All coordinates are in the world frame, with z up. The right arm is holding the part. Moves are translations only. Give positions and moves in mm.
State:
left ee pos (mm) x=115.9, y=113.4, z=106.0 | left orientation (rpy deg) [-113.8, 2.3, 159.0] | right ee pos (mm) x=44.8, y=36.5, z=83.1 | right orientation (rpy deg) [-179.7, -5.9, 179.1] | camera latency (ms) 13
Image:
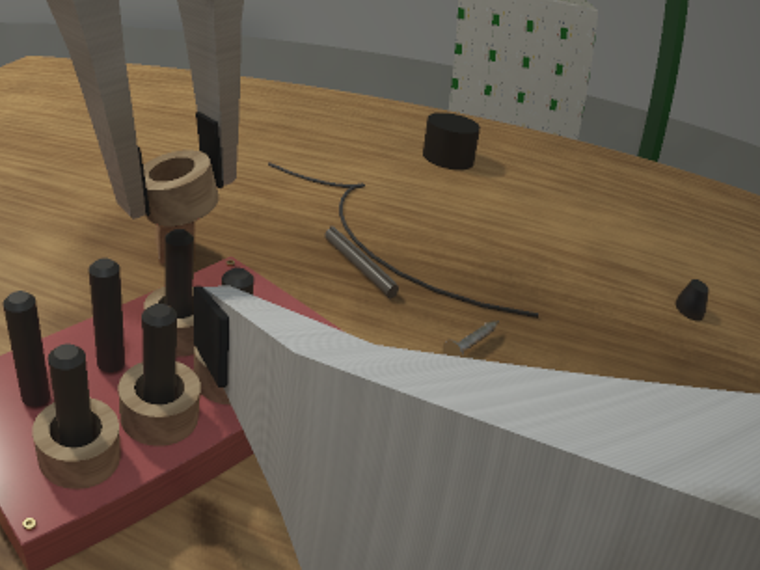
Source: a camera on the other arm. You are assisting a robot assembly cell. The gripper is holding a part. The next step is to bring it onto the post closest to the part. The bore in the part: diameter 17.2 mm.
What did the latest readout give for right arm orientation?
[-179.7, -5.9, 179.1]
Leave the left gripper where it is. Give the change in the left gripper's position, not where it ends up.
x=0.0, y=0.0, z=0.0
